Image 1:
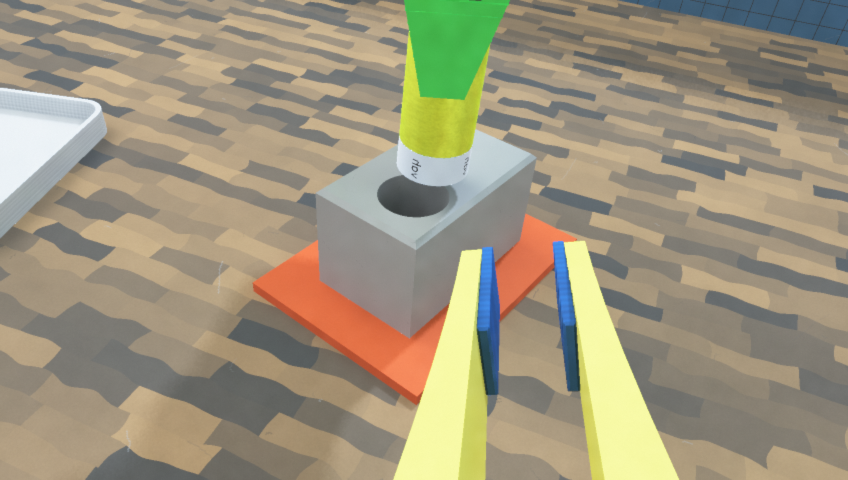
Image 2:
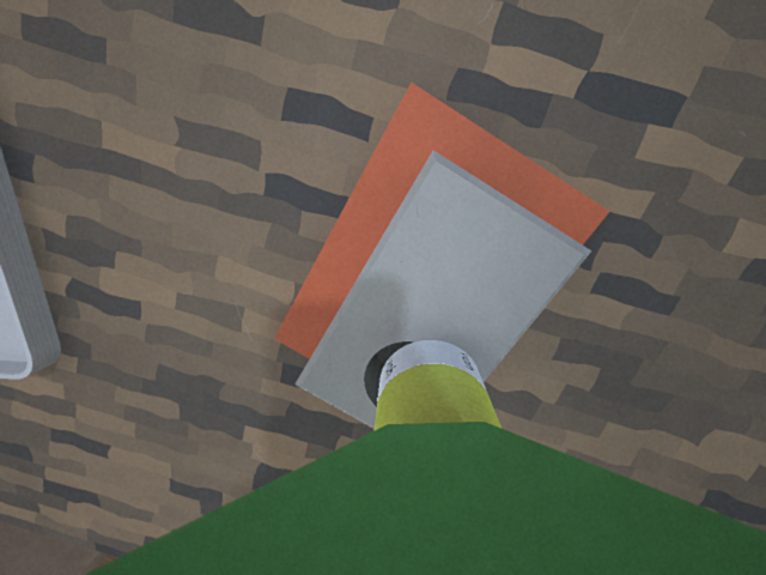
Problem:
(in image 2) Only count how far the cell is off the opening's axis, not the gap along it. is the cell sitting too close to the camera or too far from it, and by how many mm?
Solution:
too close to the camera, 5.6 mm

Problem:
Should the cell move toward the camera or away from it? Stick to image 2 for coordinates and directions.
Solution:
away

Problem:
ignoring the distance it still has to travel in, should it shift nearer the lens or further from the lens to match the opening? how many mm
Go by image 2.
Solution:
further from the lens, 5.6 mm

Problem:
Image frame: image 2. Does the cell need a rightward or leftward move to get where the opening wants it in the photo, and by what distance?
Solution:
Leftward, 5.8 mm

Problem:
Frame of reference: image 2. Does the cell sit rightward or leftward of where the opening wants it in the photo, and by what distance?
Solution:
Rightward, 5.8 mm

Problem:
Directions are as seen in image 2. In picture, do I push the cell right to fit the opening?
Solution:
No

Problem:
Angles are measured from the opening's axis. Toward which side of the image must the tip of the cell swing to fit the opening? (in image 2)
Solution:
Right

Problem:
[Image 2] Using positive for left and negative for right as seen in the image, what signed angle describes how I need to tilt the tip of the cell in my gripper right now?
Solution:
-2°

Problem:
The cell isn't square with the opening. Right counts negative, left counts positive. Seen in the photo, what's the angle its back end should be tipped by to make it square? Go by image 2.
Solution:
2°
